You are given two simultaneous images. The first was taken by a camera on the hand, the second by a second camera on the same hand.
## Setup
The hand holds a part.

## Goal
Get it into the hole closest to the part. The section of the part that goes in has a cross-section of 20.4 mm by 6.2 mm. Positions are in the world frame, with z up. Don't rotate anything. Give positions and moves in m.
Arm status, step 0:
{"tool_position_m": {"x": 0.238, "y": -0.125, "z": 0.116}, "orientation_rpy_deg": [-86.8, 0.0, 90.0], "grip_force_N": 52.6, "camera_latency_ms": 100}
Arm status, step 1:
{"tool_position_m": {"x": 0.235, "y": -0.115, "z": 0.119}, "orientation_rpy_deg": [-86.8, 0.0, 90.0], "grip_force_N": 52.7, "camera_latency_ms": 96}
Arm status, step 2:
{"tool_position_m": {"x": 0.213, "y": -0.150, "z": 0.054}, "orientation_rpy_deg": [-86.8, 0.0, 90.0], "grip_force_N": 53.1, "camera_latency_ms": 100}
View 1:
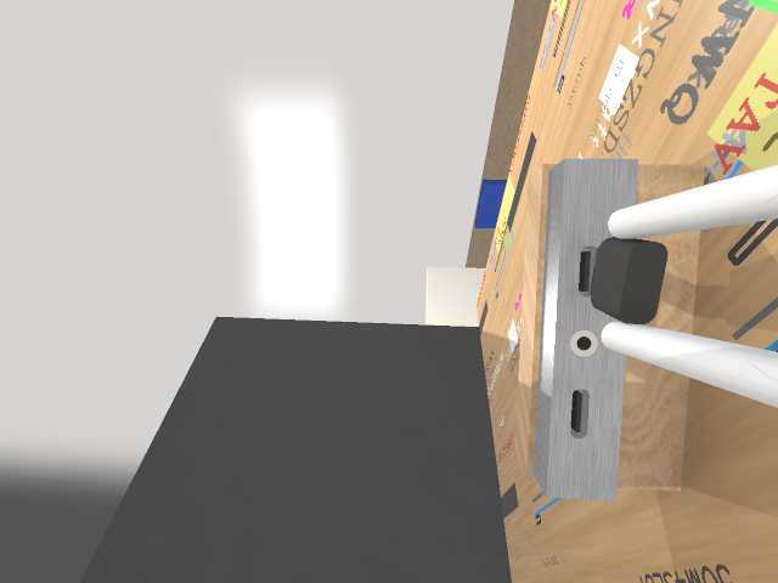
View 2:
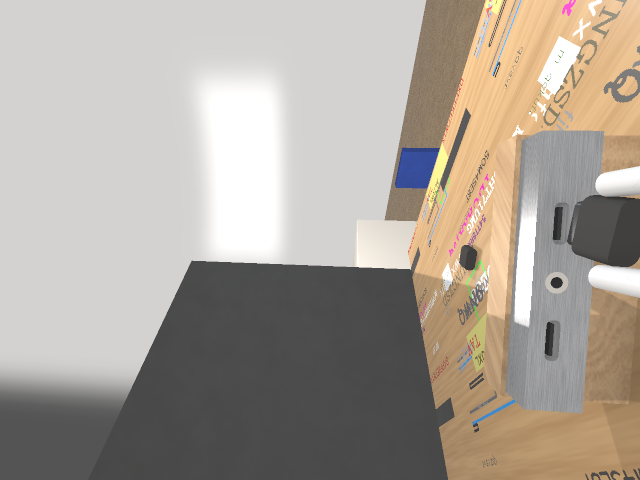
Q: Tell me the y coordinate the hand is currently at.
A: -0.150 m
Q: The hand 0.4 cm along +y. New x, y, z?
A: {"x": 0.213, "y": -0.146, "z": 0.054}
